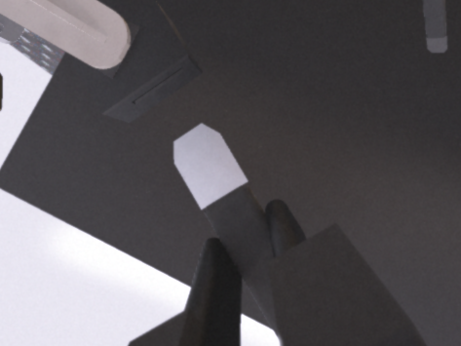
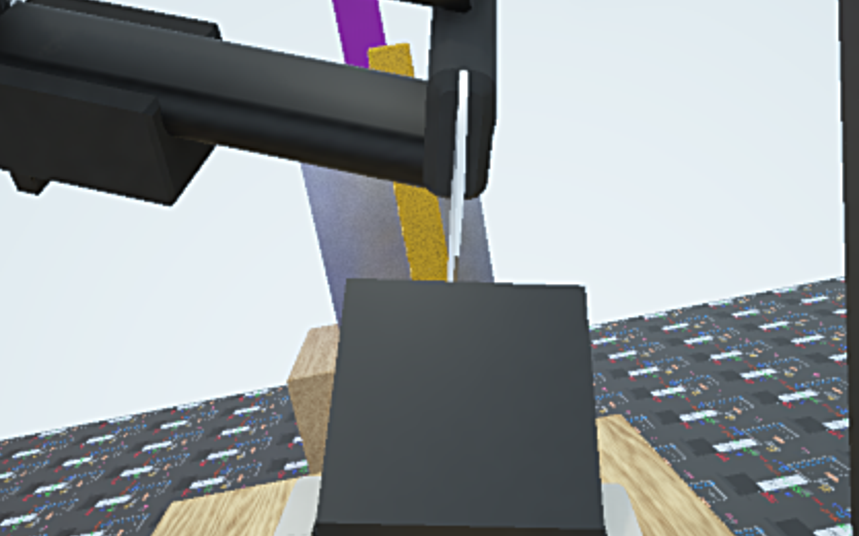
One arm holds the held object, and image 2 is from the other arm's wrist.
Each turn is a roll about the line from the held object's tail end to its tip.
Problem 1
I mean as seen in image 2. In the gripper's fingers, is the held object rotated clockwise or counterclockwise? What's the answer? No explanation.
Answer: Clockwise
